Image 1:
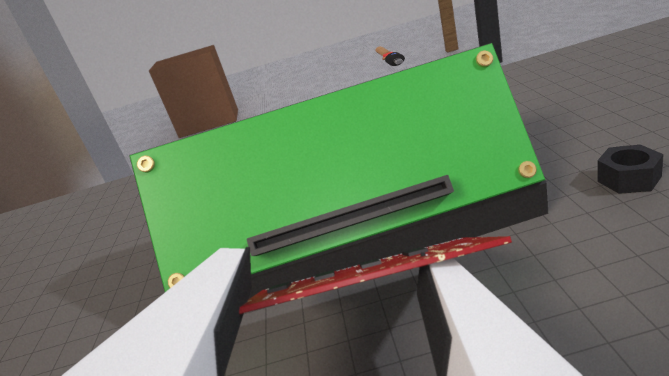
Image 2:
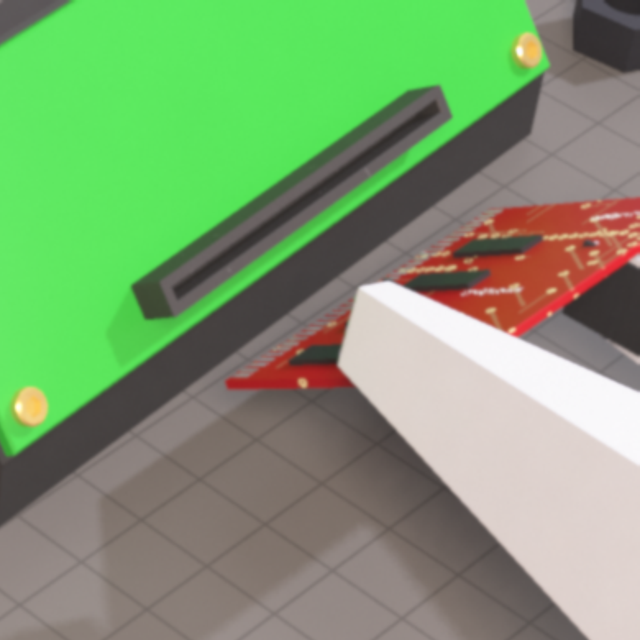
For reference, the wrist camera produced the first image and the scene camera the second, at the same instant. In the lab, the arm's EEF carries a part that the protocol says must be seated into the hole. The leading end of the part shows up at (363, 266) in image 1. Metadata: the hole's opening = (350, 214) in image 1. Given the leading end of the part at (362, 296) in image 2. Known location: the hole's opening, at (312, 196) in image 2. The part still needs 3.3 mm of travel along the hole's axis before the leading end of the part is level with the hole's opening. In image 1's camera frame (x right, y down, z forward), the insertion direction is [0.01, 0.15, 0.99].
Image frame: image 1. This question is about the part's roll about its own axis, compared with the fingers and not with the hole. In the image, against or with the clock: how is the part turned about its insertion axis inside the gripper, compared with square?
against the clock
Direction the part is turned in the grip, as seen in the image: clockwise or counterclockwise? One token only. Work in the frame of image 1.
counterclockwise
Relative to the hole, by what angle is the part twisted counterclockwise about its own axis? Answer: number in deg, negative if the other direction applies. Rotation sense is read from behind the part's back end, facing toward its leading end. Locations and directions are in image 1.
-3
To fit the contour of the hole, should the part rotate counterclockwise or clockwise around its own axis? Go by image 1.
Counterclockwise
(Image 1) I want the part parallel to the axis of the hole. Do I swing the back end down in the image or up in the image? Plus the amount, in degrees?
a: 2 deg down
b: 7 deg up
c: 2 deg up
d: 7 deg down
c
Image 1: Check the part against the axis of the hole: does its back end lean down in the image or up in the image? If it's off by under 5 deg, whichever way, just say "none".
none
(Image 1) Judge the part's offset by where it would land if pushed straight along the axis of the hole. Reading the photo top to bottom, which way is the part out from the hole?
Toward the bottom
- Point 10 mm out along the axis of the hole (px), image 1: (351, 212)
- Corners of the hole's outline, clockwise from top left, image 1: (255, 241), (442, 182), (444, 188), (257, 248)
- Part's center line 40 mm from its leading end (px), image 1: (372, 273)
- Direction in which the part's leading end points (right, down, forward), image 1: [0.00, 0.11, 0.99]
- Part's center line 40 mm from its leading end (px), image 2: (554, 286)
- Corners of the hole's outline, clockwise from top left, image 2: (175, 285), (434, 101), (439, 113), (181, 298)
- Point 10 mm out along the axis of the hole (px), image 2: (356, 190)
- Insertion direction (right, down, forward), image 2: [-0.58, 0.03, 0.81]
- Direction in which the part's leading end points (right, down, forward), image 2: [-0.60, -0.01, 0.80]
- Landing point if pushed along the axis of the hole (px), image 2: (347, 297)
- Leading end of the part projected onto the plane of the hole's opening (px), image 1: (363, 265)
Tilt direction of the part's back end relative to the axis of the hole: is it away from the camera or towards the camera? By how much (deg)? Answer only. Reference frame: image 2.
Away, 1 deg
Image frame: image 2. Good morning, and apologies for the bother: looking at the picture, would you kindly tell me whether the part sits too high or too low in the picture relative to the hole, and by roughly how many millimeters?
Too low, by 17.3 mm
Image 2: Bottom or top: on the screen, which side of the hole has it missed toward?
bottom
